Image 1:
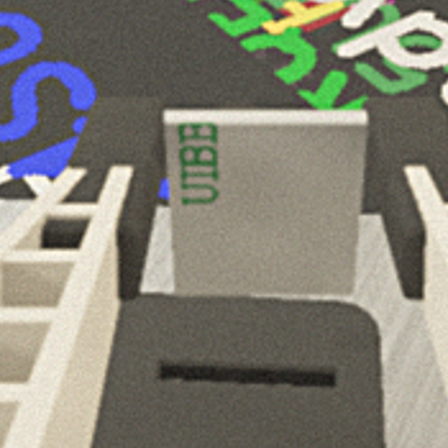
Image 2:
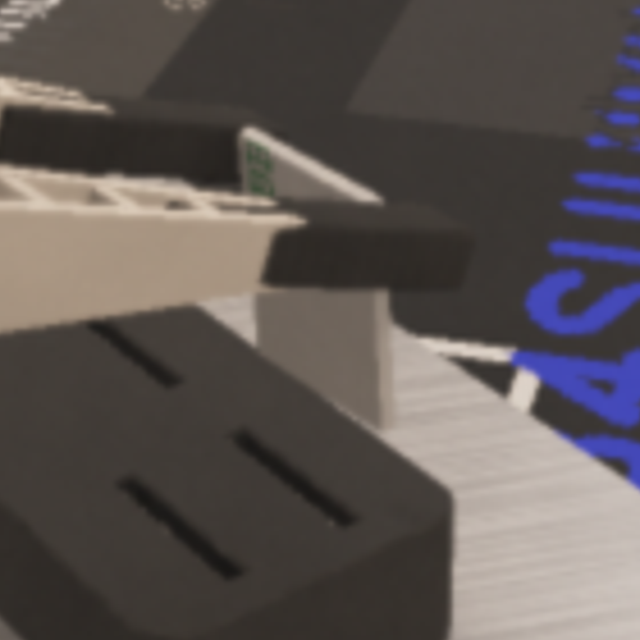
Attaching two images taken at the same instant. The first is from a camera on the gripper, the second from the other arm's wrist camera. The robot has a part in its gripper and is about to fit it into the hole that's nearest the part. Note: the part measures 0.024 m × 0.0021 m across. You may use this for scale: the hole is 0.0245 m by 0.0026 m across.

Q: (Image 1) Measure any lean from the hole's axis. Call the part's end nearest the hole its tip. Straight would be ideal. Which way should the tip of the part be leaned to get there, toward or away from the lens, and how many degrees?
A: Toward the lens, 4°
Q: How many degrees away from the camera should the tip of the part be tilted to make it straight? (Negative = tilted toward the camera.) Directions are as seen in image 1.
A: -4°
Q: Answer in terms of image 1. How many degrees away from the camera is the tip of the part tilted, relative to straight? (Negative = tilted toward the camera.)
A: 4°
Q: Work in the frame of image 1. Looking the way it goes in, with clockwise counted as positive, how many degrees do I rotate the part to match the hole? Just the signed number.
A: +3
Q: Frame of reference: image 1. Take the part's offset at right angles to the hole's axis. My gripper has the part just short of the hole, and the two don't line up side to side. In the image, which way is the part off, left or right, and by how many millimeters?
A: Right, 2.1 mm
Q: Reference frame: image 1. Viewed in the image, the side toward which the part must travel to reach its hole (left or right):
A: Left
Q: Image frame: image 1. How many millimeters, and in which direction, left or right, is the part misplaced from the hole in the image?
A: 2.1 mm, right
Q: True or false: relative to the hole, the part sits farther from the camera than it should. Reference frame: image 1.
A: True
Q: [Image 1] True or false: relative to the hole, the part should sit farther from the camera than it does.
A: False
